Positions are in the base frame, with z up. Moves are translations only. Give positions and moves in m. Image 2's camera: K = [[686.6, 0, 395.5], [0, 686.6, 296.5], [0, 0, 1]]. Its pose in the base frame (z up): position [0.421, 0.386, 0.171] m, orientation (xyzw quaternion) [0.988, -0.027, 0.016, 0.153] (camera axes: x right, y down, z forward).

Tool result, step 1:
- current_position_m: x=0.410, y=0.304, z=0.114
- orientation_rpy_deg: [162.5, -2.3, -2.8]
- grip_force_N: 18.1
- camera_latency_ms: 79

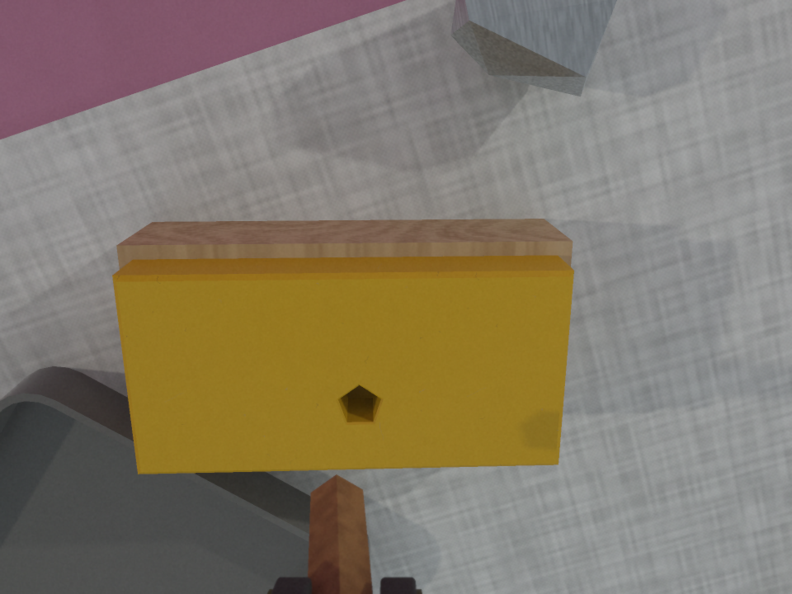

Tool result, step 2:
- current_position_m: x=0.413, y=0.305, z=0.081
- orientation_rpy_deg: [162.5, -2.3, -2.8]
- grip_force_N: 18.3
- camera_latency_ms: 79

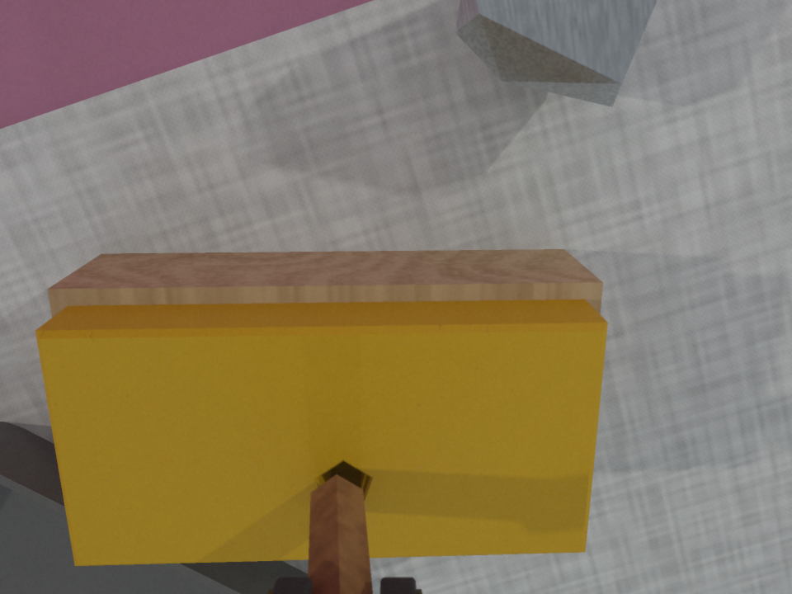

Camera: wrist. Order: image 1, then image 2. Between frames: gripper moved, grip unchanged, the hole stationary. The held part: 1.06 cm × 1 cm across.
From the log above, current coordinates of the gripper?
x=0.413, y=0.305, z=0.081
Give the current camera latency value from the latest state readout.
79 ms
